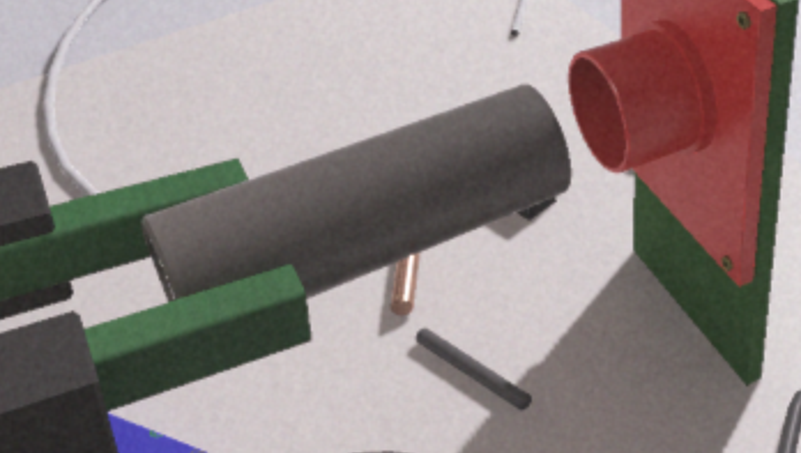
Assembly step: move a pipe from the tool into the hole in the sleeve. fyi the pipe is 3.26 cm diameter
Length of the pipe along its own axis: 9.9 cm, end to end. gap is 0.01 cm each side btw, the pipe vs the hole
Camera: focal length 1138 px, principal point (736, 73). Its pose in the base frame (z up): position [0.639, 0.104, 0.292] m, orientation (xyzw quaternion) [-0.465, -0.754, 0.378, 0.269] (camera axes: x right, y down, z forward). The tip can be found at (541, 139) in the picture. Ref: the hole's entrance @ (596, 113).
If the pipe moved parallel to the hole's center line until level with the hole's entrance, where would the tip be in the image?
(592, 121)
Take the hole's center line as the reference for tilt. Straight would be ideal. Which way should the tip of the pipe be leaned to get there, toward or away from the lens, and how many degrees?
Toward the lens, 2.2°
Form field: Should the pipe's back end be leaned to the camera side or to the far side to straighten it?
The back end should be leaned 2.2° to the far side.
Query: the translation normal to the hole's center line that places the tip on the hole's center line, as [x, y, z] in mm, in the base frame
[1.3, 2.2, 4.6]
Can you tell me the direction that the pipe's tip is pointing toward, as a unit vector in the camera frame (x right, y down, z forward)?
[0.80, -0.31, 0.52]
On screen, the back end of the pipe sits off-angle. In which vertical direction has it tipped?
Down
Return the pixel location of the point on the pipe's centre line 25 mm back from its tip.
(459, 170)
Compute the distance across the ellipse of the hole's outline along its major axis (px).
116
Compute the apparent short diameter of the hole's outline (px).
44
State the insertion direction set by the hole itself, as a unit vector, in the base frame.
[-0.86, 0.51, 0.00]
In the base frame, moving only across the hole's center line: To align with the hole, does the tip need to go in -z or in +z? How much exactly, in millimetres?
4.6 mm +z
